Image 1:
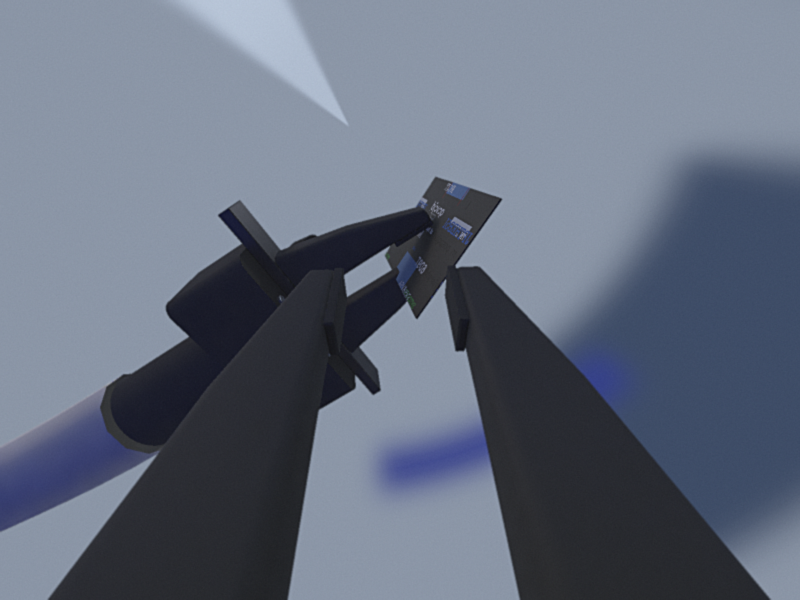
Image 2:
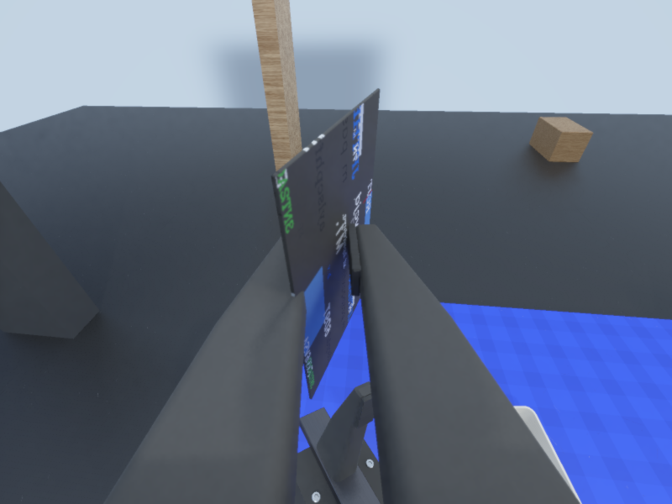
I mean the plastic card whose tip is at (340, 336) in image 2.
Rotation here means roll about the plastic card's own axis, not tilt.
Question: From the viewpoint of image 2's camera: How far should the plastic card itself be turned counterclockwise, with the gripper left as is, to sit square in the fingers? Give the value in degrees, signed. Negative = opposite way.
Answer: 25
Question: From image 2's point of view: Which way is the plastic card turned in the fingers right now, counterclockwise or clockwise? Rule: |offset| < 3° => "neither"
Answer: Clockwise
